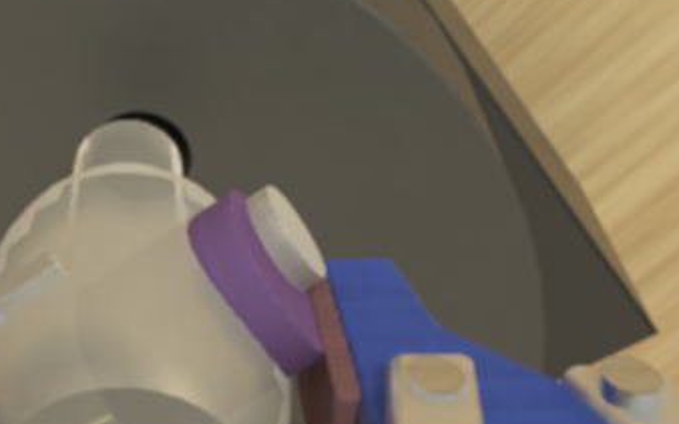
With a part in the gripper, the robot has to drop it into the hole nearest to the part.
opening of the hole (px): [141, 156]
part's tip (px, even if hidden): [127, 166]
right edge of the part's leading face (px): [177, 175]
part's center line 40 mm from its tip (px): [124, 381]
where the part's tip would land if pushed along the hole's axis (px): [137, 120]
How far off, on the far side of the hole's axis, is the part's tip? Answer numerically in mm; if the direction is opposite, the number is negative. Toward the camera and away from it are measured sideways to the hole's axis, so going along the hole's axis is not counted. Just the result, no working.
-5.4
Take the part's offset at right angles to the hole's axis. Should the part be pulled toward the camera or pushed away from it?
pushed
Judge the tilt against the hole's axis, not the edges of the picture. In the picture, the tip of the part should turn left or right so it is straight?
right
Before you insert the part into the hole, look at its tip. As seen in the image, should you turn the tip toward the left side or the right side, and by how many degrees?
The right side, 5 degrees
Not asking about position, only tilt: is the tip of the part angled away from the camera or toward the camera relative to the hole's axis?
away
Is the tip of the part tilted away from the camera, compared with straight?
Yes
